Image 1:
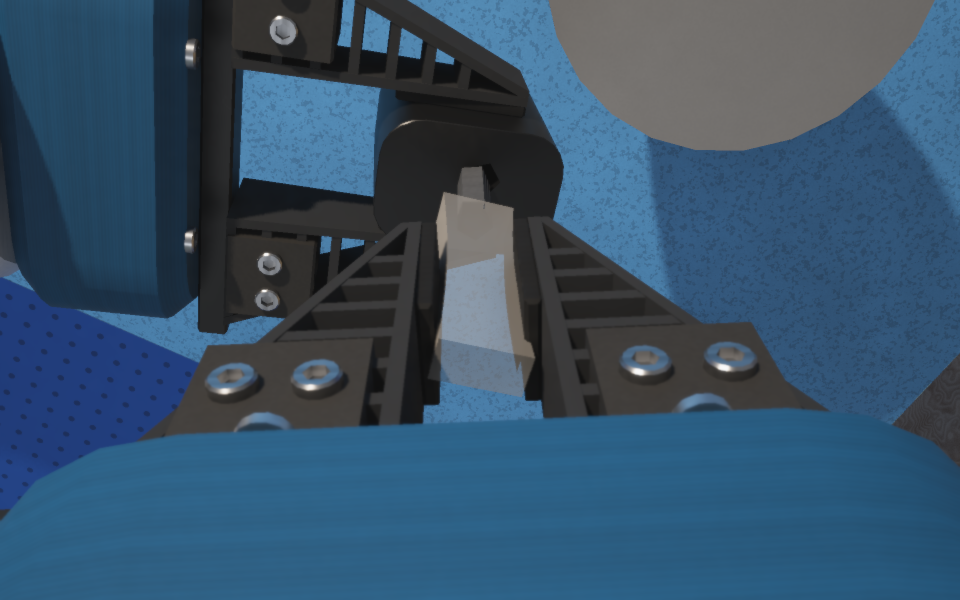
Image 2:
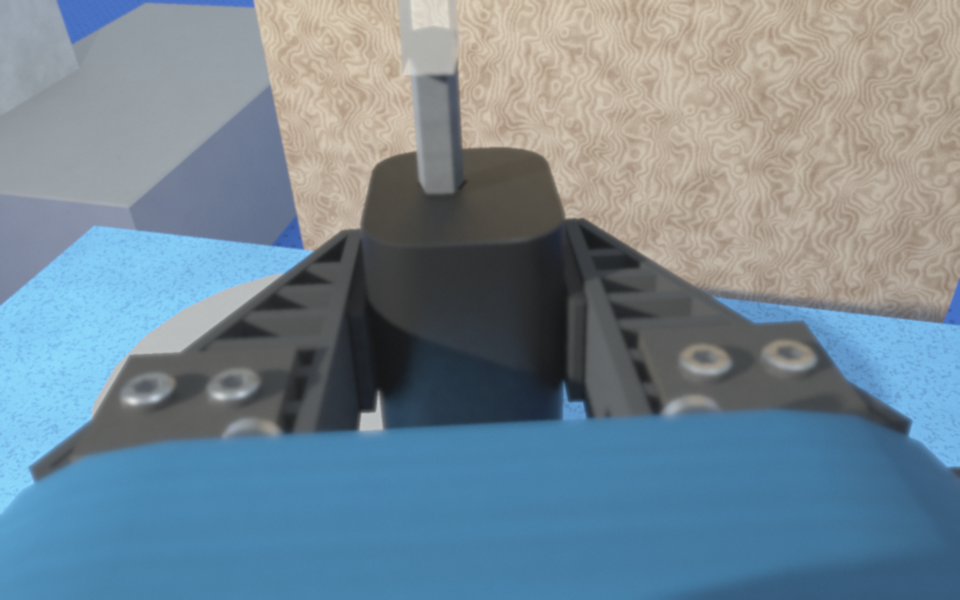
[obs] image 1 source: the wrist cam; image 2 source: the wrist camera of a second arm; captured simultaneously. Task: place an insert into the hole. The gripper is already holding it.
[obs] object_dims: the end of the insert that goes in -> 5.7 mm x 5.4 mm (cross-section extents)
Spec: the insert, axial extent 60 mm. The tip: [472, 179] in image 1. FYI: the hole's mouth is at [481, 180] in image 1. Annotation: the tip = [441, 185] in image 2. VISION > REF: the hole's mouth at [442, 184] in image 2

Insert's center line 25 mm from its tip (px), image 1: [475, 239]
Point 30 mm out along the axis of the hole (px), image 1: [501, 257]
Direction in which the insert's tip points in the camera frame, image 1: [-0.02, -0.49, 0.87]
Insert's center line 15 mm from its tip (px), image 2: [433, 68]
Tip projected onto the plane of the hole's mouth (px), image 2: [441, 189]
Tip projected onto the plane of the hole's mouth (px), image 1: [472, 178]
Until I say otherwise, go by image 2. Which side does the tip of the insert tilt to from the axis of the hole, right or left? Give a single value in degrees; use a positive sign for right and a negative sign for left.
0
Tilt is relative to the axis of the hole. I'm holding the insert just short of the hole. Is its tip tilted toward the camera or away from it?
Away from the camera.
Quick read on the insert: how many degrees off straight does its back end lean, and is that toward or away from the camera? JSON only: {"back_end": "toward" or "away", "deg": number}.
{"back_end": "toward", "deg": 5}
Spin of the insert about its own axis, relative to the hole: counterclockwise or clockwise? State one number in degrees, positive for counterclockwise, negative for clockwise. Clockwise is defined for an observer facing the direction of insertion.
-5
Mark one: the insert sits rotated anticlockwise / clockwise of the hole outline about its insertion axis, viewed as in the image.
clockwise
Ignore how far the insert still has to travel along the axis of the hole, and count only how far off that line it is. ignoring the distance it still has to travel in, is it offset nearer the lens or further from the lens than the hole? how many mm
nearer the lens, 1.6 mm
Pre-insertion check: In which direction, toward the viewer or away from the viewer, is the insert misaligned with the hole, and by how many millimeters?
Toward the viewer, 1.6 mm
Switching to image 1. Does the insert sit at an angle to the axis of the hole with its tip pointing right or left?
Right
